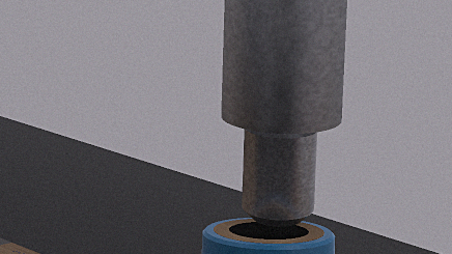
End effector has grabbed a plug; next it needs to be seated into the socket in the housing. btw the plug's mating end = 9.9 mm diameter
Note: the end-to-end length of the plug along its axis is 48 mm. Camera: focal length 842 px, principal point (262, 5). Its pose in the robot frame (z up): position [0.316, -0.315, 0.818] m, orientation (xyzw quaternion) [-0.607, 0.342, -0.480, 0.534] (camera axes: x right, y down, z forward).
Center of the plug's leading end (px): (277, 217)
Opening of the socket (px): (268, 230)
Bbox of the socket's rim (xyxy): [229, 222, 308, 239]
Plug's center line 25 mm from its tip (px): (284, 36)
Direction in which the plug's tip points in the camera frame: [-0.03, 0.99, 0.12]
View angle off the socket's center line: 78°
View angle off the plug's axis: 69°
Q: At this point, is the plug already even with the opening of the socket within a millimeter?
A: Yes
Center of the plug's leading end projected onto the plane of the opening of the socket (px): (277, 222)
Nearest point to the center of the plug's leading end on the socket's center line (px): (269, 225)
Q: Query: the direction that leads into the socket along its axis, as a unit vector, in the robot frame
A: [0.04, -0.18, -0.98]
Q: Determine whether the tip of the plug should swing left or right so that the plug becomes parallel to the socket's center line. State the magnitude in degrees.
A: 0°
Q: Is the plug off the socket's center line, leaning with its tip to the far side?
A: Yes
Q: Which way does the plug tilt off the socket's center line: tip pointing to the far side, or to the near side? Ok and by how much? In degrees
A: Far side, 10°
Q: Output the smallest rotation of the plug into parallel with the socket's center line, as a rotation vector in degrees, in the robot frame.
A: [-3, 9, -2]
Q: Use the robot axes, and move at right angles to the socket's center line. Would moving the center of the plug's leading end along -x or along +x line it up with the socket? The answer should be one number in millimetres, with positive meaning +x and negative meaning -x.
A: -5
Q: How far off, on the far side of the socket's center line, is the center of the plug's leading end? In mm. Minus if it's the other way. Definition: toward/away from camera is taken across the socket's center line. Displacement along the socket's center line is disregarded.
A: 5
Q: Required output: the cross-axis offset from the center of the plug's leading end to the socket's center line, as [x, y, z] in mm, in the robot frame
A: [-5.3, -0.5, -0.1]
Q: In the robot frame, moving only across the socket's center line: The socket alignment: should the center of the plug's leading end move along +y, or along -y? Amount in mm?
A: 0 mm
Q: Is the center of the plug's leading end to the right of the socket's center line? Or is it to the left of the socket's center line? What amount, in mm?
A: Right, 1 mm
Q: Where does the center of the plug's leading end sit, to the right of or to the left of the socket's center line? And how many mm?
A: Right, 1 mm
